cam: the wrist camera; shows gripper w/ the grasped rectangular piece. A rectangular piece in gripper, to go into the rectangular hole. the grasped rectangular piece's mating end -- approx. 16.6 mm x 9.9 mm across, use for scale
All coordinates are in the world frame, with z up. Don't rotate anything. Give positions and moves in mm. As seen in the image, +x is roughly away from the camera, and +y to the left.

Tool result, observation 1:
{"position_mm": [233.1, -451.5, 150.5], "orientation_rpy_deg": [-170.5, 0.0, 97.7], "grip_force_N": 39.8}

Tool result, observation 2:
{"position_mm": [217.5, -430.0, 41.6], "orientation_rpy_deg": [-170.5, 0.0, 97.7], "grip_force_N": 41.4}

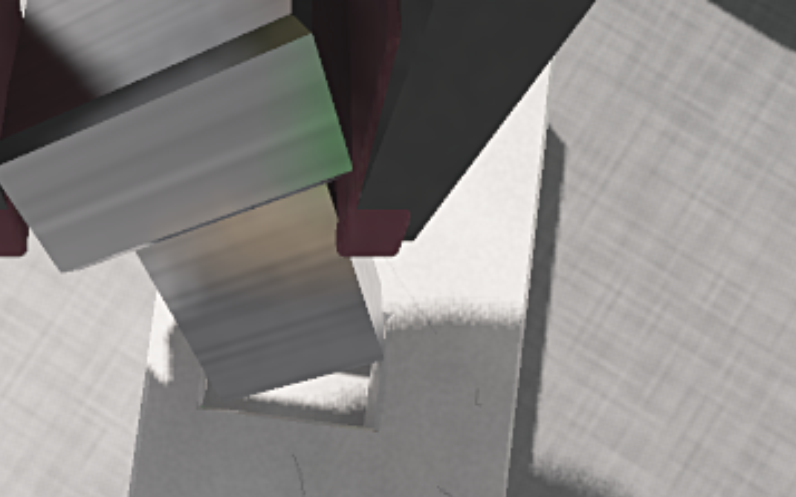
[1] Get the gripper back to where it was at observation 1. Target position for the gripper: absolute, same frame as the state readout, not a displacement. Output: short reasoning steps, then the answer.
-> Now at [217.5, -430.0, 41.6]
Move by [15.6, -21.5, 108.9]
x: 217.5 + 15.6 = 233.1
y: -430.0 - 21.5 = -451.5
z: 41.6 + 108.9 = 150.5
=> [233.1, -451.5, 150.5]

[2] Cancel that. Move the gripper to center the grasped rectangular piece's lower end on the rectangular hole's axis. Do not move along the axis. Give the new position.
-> [219.3, -429.9, 41.6]

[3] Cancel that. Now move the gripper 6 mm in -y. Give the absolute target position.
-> [217.5, -436.0, 41.6]
